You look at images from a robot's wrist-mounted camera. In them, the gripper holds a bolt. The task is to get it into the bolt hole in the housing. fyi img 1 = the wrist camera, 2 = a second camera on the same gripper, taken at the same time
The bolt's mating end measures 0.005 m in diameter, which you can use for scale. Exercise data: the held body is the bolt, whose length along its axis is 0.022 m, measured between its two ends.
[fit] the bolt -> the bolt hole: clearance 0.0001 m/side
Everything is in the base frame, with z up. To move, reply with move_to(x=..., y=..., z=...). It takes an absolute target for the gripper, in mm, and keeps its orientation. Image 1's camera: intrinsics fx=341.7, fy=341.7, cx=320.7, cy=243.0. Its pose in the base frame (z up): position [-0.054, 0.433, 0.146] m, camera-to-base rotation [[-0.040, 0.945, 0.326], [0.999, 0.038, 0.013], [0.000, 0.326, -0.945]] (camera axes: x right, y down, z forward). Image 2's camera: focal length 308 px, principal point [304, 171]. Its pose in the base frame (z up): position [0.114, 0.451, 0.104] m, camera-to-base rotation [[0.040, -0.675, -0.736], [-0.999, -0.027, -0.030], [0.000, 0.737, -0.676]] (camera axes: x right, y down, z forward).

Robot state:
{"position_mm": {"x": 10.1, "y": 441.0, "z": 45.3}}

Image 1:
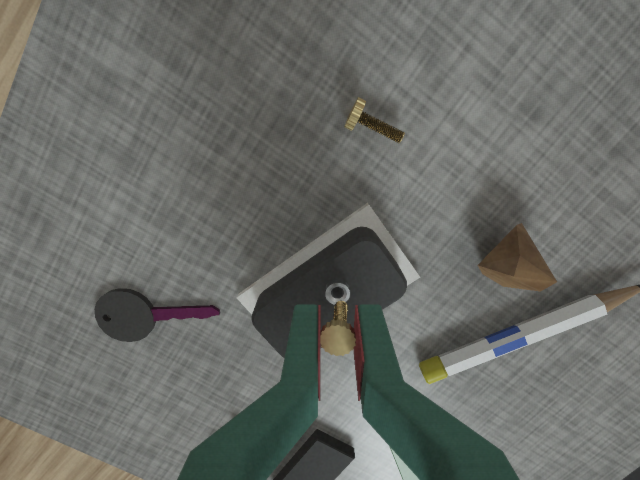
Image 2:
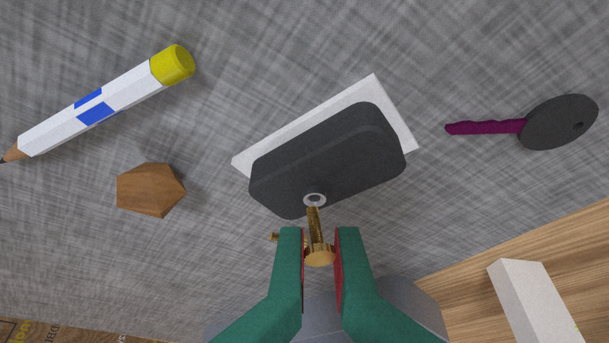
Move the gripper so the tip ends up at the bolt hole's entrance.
move_to(x=8.2, y=439.8, z=39.3)
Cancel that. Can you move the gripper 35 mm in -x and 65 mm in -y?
move_to(x=-24.9, y=376.0, z=45.3)
